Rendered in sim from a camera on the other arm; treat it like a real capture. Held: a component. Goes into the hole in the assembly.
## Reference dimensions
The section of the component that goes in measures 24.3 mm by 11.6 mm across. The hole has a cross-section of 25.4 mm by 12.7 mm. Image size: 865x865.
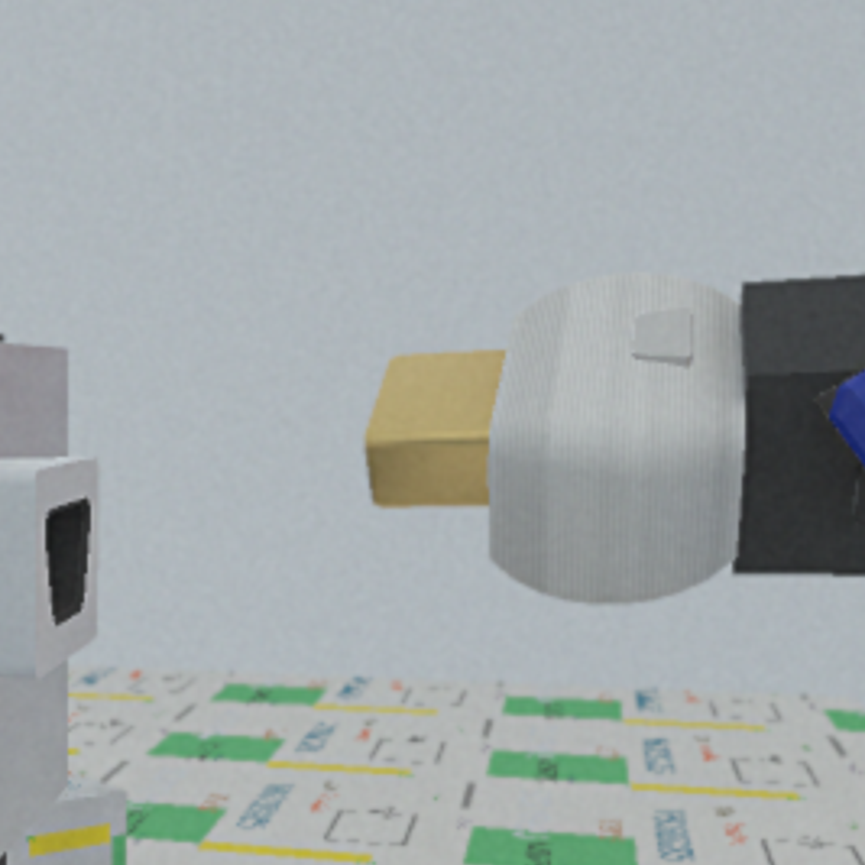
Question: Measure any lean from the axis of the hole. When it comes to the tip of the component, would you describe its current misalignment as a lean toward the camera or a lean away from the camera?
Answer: Away

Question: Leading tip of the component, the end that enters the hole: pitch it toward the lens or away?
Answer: Toward the lens

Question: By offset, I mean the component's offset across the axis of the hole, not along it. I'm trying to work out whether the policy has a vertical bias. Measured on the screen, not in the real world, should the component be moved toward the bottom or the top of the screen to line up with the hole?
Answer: Bottom

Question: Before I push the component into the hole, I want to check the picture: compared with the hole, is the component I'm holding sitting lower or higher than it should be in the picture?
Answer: higher
